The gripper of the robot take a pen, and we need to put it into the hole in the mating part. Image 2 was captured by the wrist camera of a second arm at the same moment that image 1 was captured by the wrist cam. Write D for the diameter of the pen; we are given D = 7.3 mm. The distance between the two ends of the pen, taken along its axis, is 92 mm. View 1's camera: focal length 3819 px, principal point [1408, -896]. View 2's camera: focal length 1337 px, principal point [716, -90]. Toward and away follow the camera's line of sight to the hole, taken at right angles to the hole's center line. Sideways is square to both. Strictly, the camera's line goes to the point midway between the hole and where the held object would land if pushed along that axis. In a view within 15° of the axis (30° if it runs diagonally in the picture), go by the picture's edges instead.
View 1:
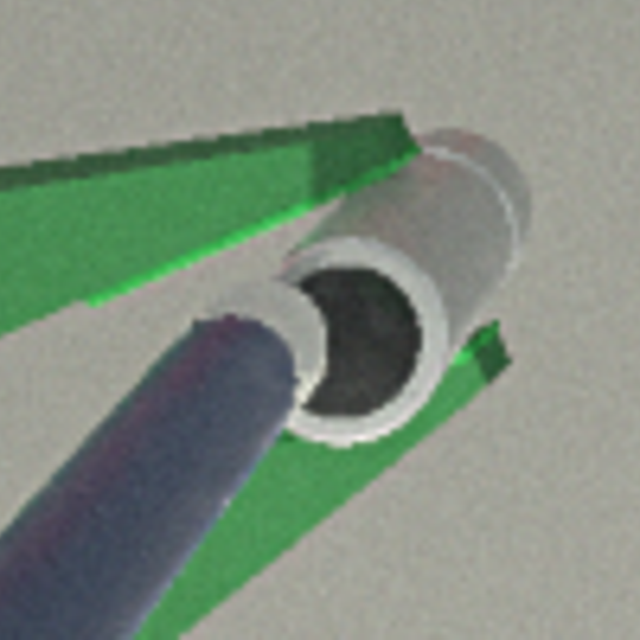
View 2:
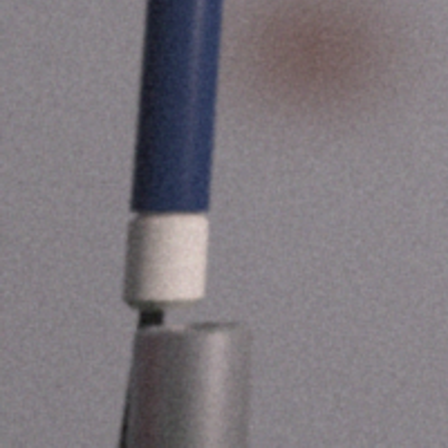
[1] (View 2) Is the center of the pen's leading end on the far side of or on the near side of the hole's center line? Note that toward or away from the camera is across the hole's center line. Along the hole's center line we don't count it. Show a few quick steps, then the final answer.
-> View 2: leading end at [162, 308], hole at [194, 326]
View 1: leading end at [262, 343], hole at [344, 342]
Let g be the gap along the axis, d the offset away from view 2's camera, and s the offset to the right in view 2
s ≈ -3.0 mm
In view 2 it looks 1.8 mm out along the axis: 1.0 g + 0.07 d = 1.8
In view 1 it looks 2.6 mm out along the axis: 0.28 g - 0.95 d + 0.17 s = 2.6
Solving: g = 2.0 mm, d = -2.7 mm
So: near side
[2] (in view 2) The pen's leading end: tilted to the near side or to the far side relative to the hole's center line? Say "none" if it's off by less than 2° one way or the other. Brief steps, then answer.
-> If it were straight, the pen would be seen about 87° from end-on
It's seen about 87° from end-on
Its back end leans 87 - 87 = 0°
So: none
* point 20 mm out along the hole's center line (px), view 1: [269, 435]
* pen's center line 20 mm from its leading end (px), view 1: [182, 442]
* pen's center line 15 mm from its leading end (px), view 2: [174, 152]
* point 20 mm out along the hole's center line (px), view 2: [205, 123]
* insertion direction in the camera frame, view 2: [0.03, 0.98, -0.22]
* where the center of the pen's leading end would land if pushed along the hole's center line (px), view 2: [161, 330]
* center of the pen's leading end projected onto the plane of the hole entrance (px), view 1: [269, 335]
